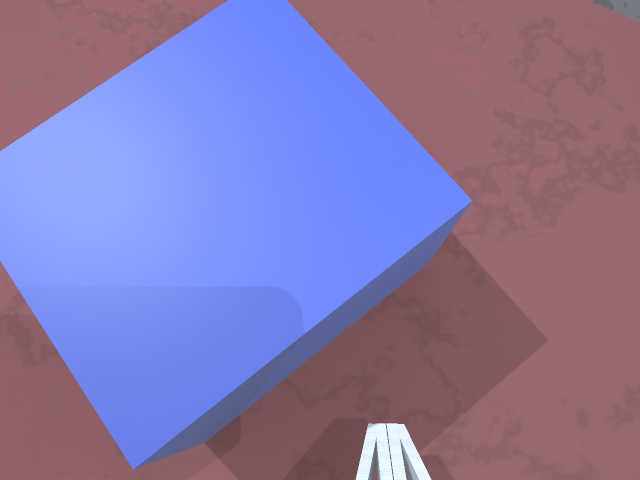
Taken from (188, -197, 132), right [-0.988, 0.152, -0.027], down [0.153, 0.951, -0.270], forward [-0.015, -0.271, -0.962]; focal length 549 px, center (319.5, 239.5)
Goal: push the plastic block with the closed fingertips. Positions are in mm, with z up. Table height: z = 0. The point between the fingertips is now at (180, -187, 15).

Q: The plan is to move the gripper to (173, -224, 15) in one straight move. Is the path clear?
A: No
